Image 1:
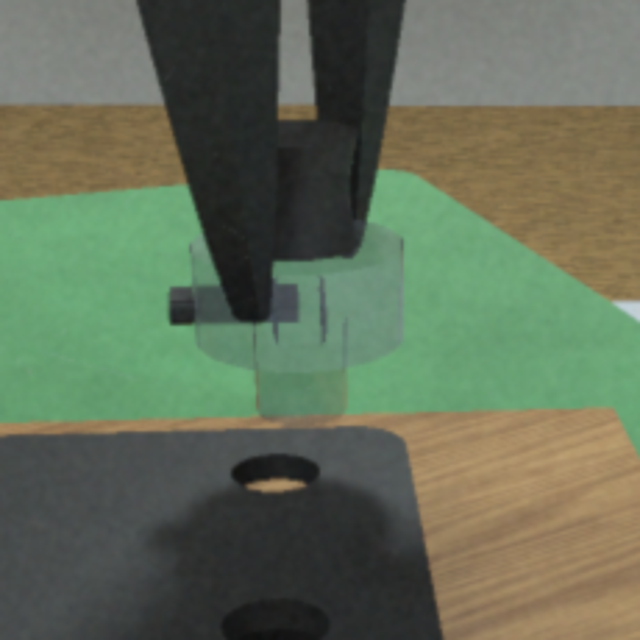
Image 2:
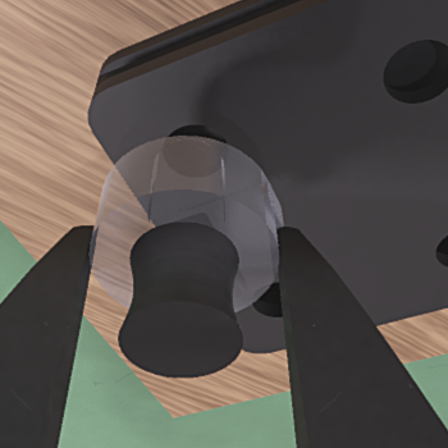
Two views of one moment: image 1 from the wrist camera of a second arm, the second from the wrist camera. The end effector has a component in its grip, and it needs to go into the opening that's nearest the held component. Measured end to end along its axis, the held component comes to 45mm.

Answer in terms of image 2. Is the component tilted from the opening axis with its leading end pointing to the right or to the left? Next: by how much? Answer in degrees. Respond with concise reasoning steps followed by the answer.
Leading end at (189, 166)
30 mm back along its center line: (184, 271)
If it were straight, that would be at (184, 271)
The difference has a component of 0.0 px to the right
At about 5.72 px/mm, that's 0.0 / 5.72 = 0.0 mm
Its rear end leans asin(0.0 / 30) = 0° that way
=> 0°
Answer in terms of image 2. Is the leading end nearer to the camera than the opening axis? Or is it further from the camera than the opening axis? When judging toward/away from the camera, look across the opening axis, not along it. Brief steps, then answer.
Image 2: leading end at (189, 166), opening at (195, 151)
Image 1: leading end at (301, 409), opening at (275, 471)
Let g be the gap along the axis, d the offset away from image 2's camera, and s the offset to the right in image 2
s ≈ -1.3 mm
In image 2 it looks 3.1 mm out along the axis: 0.6 g + 0.8 d + 0.01 s = 3.1
In image 1 it looks 10.2 mm out along the axis: 0.91 g + 0.19 d - 0.36 s = 10.2
Solving: g = 11.7 mm, d = -4.9 mm
=> nearer
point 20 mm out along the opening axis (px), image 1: (271, 360)
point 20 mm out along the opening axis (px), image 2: (193, 209)
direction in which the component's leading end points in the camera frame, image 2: [0.01, -0.60, 0.80]
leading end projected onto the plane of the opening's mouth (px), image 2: (190, 135)
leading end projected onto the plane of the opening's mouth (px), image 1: (303, 473)
